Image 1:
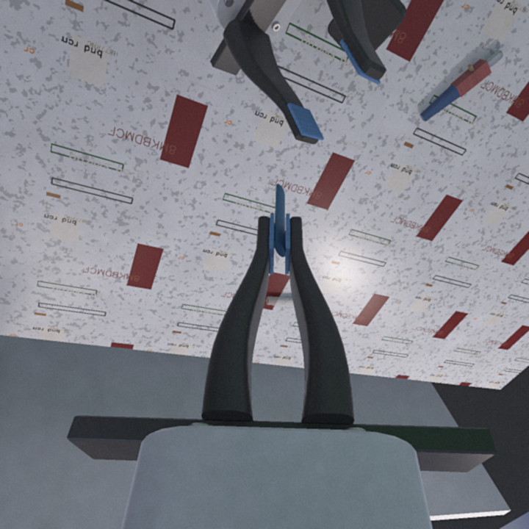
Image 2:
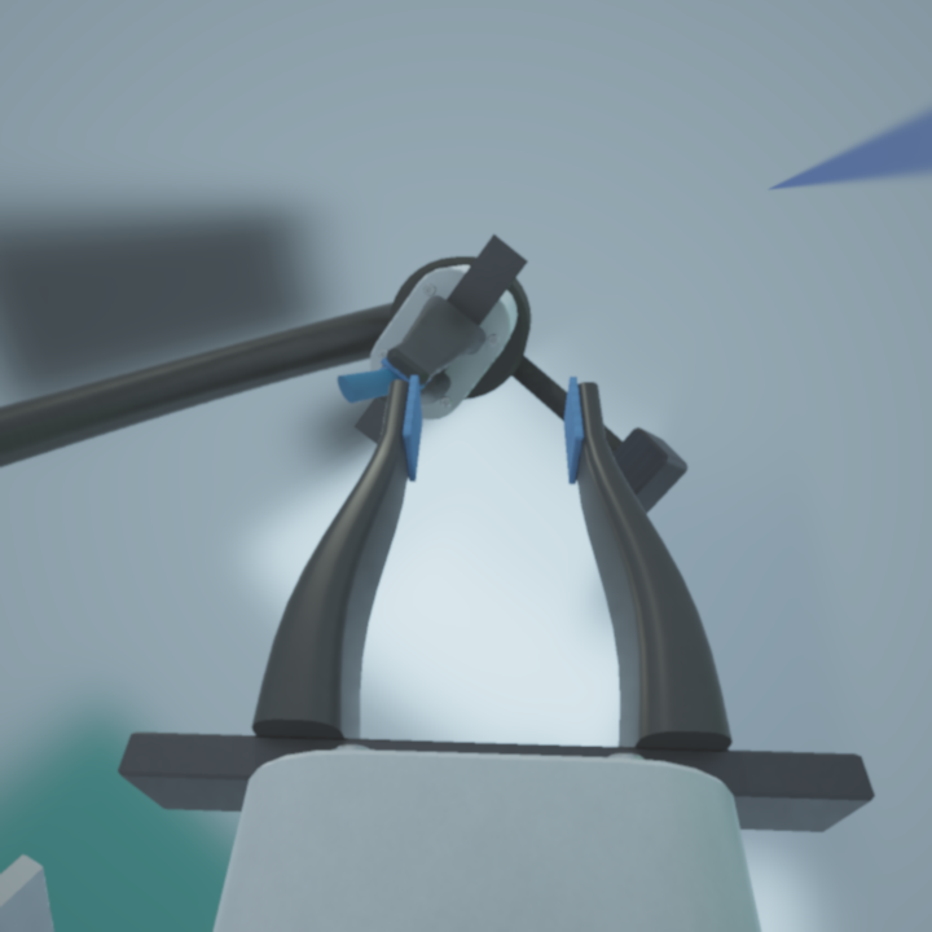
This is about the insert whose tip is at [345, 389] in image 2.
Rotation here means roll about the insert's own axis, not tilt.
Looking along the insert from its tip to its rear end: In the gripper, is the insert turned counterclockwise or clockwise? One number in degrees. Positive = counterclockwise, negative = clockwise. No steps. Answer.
-24
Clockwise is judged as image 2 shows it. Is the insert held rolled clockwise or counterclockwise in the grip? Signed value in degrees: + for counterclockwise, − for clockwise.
-24
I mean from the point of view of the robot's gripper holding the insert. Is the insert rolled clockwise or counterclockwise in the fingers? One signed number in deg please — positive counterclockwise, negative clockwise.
24
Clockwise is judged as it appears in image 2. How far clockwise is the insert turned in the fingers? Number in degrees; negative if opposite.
24
